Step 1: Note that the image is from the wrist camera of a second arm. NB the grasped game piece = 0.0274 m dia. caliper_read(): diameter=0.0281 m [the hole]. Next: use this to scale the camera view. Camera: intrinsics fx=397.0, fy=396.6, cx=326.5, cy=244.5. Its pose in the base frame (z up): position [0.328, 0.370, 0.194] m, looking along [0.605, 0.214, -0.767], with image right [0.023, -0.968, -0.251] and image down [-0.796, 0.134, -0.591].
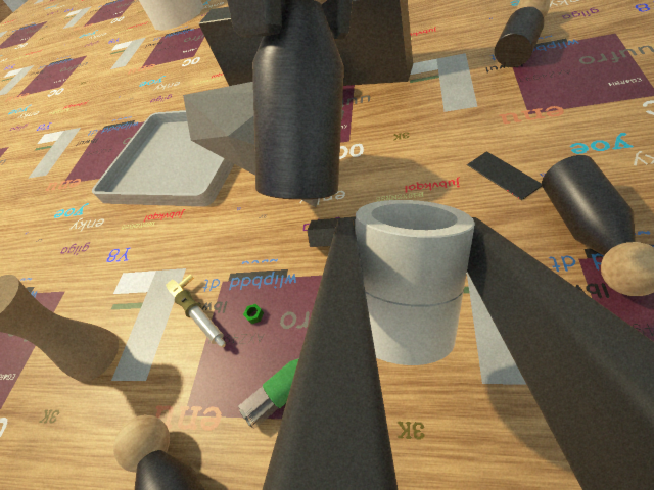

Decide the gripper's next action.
Tilt the grasped game piece's tail end 2 degrees to the near side, pivoting on its leading end. Shift the grasped game piece 39 mm right. Then slide it straight in.
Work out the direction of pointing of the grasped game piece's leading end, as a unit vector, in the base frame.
[-0.54, 0.24, -0.81]
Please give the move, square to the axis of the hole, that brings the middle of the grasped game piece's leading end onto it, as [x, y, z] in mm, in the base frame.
[-2.4, -38.2, -8.6]
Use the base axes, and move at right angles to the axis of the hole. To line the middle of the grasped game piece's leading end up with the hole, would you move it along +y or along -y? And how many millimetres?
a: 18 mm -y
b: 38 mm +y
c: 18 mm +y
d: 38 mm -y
d
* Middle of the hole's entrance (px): (413, 215)
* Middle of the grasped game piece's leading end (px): (297, 190)
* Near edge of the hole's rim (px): (419, 229)
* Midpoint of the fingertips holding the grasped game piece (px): (295, 38)
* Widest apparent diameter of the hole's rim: 86 px
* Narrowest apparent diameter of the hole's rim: 25 px
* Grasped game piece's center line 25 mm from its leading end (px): (298, 111)
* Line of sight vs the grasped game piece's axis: 78 degrees
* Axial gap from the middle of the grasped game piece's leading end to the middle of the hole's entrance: 7 mm
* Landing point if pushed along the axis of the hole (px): (297, 210)
